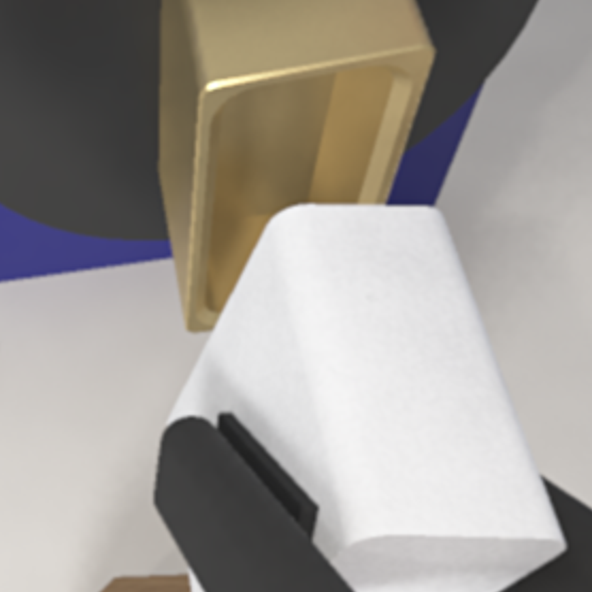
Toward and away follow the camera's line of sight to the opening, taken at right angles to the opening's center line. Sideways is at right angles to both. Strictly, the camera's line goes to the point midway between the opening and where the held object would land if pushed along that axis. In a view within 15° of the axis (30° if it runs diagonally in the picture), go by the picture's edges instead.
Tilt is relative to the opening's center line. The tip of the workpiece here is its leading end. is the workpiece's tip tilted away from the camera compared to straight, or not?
yes

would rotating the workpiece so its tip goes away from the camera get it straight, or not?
no

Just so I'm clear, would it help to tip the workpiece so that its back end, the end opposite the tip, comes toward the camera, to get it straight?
No

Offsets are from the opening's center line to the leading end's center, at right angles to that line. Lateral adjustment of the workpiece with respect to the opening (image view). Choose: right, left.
Right

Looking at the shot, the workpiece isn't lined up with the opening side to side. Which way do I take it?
Right

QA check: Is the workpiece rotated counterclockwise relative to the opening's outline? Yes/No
No

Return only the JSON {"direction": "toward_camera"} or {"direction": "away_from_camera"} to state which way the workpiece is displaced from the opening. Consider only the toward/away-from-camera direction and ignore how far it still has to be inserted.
{"direction": "toward_camera"}

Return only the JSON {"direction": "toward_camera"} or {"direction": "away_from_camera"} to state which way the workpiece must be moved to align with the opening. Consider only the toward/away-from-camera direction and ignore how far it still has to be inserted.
{"direction": "away_from_camera"}
